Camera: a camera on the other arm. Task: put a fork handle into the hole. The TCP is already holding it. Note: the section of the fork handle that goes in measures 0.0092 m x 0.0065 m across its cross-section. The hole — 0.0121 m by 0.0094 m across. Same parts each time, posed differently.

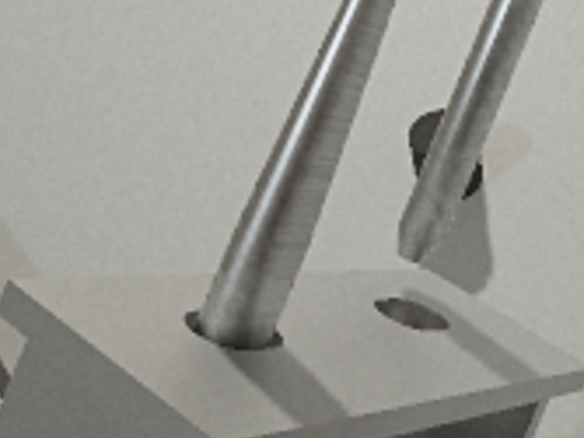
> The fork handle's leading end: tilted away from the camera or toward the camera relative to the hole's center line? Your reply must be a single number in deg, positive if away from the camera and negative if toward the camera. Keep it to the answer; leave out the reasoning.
0
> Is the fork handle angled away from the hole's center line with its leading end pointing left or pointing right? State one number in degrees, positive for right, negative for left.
0
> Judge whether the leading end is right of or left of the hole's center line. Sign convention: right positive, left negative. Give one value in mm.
-3.2
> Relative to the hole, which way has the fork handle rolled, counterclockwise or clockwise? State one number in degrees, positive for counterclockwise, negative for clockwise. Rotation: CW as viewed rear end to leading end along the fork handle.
19
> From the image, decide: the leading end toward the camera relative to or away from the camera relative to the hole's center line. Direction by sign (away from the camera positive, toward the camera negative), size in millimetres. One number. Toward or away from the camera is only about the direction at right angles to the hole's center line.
11.3

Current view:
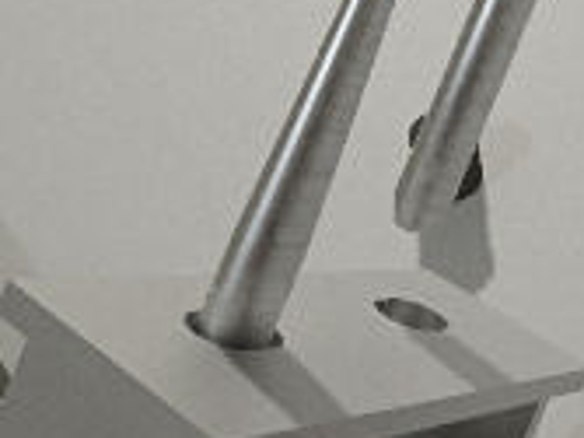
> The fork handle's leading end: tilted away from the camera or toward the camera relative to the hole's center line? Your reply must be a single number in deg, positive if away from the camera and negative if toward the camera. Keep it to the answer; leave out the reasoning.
-1
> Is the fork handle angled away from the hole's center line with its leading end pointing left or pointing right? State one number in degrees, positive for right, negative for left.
0
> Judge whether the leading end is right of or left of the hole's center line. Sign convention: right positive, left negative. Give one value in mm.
-4.7
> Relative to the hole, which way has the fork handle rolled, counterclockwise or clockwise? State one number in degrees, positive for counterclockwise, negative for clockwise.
0
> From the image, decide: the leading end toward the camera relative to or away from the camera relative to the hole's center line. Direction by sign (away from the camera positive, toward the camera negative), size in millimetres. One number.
2.2

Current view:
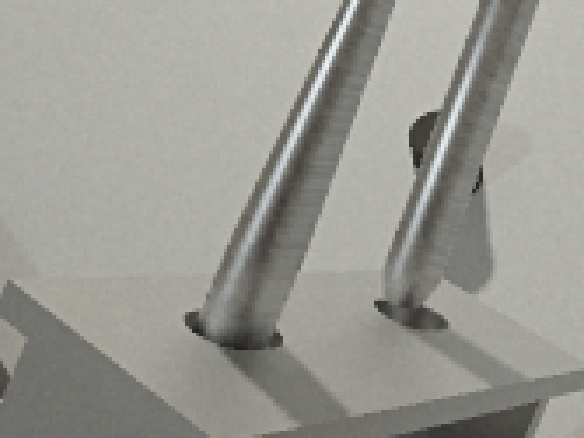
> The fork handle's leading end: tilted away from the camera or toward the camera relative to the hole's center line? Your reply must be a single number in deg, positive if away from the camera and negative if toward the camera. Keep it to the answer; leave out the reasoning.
-12
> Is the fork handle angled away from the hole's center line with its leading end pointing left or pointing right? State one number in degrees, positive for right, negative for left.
3
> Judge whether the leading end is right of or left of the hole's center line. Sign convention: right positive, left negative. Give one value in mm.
-1.9
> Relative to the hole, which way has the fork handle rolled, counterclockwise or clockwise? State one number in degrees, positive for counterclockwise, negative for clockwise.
-2
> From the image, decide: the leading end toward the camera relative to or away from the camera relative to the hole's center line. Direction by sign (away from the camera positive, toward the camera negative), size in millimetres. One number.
-0.2

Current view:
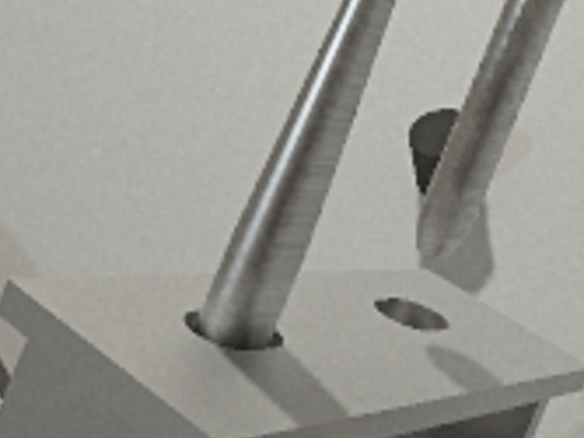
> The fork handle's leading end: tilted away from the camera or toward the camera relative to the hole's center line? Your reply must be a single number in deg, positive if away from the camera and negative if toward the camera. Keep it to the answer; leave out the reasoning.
-1
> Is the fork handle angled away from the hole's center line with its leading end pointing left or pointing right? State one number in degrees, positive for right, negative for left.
0
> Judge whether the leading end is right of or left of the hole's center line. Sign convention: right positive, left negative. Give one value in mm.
-0.7
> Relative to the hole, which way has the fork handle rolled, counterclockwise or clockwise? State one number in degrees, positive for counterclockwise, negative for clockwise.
15
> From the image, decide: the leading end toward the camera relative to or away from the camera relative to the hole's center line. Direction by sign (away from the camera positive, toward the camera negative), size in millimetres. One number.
-4.6

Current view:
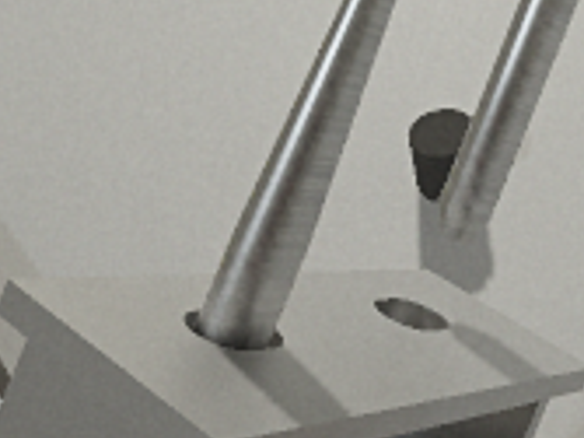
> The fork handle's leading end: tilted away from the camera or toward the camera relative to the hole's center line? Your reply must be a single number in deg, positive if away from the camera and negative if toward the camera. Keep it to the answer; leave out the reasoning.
-3
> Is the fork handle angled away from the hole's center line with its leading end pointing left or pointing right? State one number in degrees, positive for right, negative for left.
1
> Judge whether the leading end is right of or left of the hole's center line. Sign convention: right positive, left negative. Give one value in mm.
1.3
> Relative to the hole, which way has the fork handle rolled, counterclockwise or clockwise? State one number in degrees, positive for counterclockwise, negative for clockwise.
0
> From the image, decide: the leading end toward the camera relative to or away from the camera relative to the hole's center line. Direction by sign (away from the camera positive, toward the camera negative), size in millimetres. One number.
7.9

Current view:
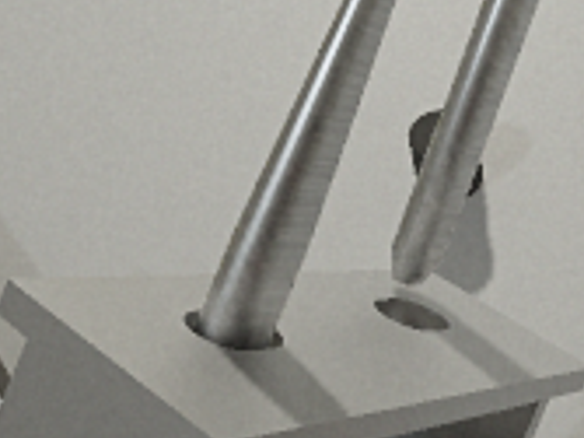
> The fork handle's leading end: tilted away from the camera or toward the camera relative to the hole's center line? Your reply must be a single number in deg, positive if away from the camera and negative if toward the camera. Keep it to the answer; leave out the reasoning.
1
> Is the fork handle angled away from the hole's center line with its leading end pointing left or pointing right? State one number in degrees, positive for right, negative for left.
2
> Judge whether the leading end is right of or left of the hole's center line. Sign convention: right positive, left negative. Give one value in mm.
-2.5
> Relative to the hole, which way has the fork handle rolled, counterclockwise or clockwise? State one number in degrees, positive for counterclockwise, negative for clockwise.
9
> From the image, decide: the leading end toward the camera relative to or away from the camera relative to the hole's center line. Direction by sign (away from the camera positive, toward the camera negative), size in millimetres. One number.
9.1

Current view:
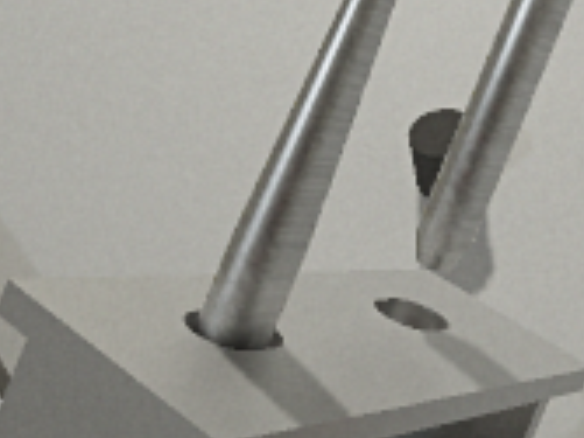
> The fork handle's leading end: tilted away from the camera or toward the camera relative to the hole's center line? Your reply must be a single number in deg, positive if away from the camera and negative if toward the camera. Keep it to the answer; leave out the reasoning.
0
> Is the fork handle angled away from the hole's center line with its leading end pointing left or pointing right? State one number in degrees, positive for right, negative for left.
0
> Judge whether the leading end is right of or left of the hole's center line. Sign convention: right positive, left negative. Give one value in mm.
0.0
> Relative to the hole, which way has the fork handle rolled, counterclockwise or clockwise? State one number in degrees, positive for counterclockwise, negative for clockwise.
0
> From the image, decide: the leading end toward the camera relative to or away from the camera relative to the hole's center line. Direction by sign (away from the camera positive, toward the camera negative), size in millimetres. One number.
0.0
